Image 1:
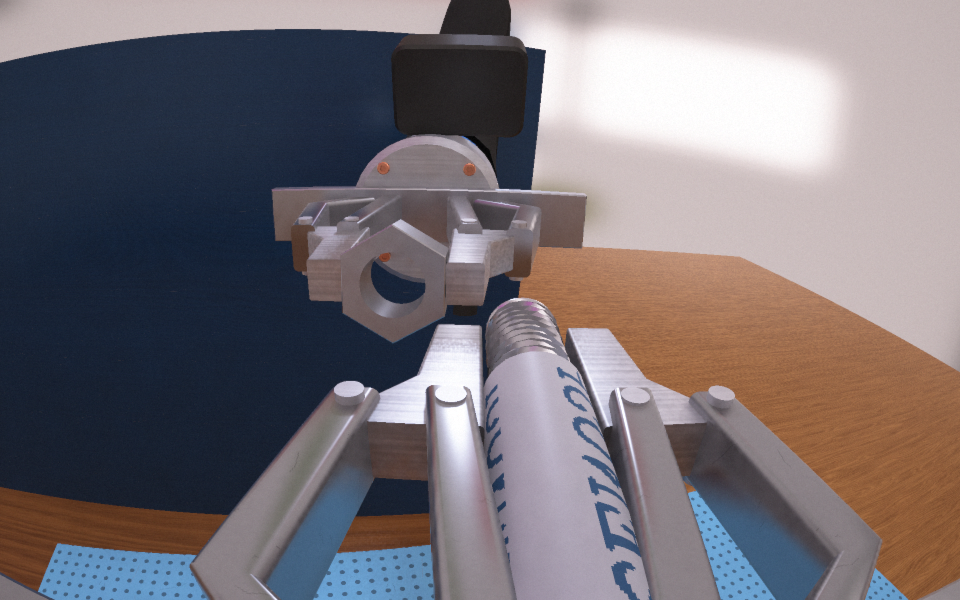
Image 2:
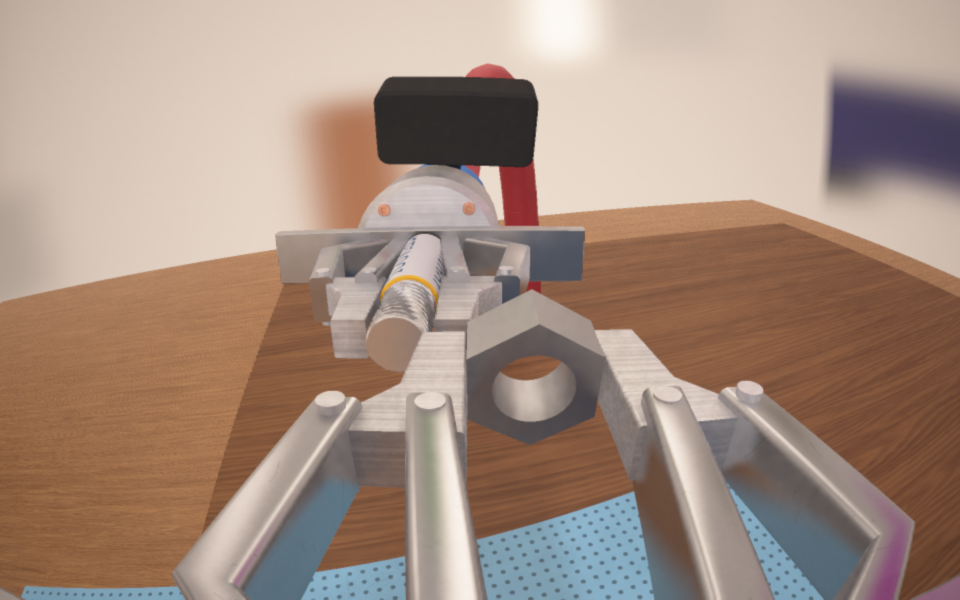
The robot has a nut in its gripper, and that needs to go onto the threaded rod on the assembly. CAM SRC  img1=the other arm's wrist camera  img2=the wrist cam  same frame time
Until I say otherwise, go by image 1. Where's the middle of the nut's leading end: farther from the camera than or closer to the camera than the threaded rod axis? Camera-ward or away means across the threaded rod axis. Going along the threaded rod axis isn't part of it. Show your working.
Image 1: leading end at (392, 285), threaded rod at (520, 329)
Image 2: leading end at (528, 350), threaded rod at (396, 345)
Let g be the gap along the axis, d the offset away from image 1's camera, and s the offset to the right in image 1
s ≈ -30.5 mm
In image 1 it looks 16.1 mm out along the axis: 0.43 g - 0.85 d - 0.29 s = 16.1
In image 2 it looks -7.2 mm out along the axis: 0.46 g + 0.81 d + 0.37 s = -7.2
Solving: g = 12.6 mm, d = -2.1 mm
Answer: Closer
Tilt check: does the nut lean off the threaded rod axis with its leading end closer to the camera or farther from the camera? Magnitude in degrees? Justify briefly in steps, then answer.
Leading end at (392, 285)
10 mm back along its center line: (398, 277)
If it were straight, that would be at (398, 272)
The difference has a component of 4.6 px farther from the camera
At about 3.63 px/mm, that's 4.6 / 3.63 = 1.3 mm
Its back end leans asin(1.3 / 10) = 7° that way, so its leading end points closer to the camera
Answer: 7° closer
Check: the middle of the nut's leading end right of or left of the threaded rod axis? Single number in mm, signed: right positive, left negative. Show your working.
Leading end at (392, 285), threaded rod at (520, 329)
Gap along the axis ≈ 12.4 mm
Pushed straight on, it lands at (383, 305)
Its miss has a component of 140.4 px left
Scale that way ≈ 4.6 px/mm
Offset = 140.4 / 4.6 = 30.5 mm
Answer: -30.5
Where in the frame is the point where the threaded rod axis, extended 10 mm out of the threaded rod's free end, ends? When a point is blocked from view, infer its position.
(517, 311)
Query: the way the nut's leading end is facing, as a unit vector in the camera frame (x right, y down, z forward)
[0.01, 0.25, -0.97]
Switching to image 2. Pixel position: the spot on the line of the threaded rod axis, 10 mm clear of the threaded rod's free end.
(390, 365)
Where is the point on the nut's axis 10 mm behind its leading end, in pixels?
(532, 378)
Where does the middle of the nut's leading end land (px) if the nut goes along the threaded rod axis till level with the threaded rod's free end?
(522, 326)
